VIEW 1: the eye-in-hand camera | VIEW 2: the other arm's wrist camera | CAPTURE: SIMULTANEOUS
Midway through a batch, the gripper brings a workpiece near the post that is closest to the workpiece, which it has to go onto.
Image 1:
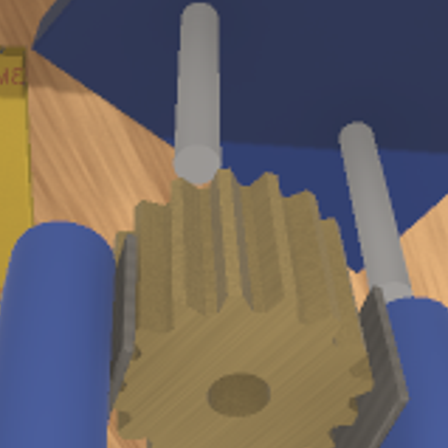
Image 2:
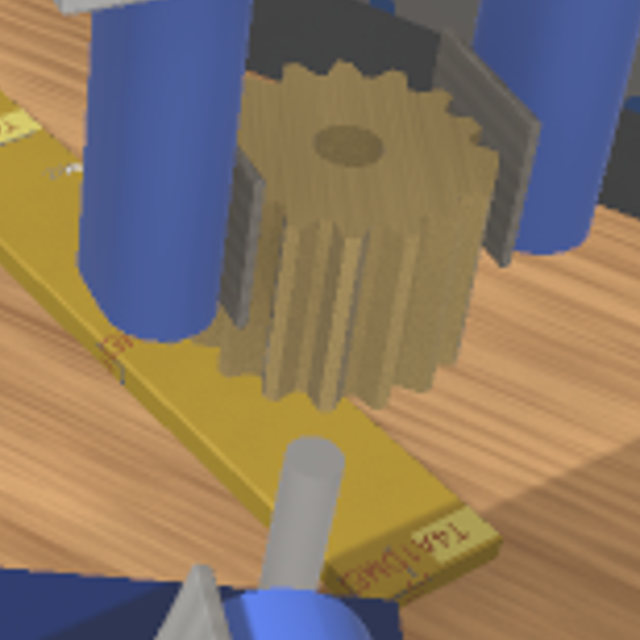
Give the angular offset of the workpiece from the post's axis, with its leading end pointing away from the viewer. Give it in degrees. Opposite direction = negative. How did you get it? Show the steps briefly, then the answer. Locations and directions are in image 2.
If it were straight, the workpiece would be seen about 51° from end-on
It's seen about 49° from end-on
Its tail end leans 51 - 49 = 2° toward the viewer, so its leading end points away from the viewer
=> +2
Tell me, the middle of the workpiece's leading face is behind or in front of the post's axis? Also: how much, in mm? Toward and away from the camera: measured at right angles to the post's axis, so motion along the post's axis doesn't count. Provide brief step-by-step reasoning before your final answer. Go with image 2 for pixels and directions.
Image 2: leading end at (321, 315), post at (315, 457)
Image 1: leading end at (227, 265), post at (197, 164)
Let g be the gap along the axis, d the offset away from image 2's camera, and s the offset to the right in image 2
s ≈ -2.5 mm
In image 2 it looks 15.4 mm out along the axis: 0.73 g + 0.68 d = 15.4
In image 1 it looks 4.2 mm across the axis (right is positive): -0.77 d - 0.64 s = 4.2
Solving: g = 24.2 mm, d = -3.4 mm
=> 3.4 mm in front
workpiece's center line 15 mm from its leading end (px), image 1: (234, 344)
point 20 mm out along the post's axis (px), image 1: (196, 246)
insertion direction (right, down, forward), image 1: [-0.02, -0.52, 0.86]
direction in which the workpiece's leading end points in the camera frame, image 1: [-0.06, -0.53, 0.85]
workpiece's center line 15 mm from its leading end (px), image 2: (338, 210)
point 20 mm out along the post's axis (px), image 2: (342, 330)
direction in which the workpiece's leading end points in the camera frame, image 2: [0.00, 0.78, 0.63]
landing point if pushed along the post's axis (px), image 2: (290, 472)
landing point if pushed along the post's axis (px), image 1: (225, 163)
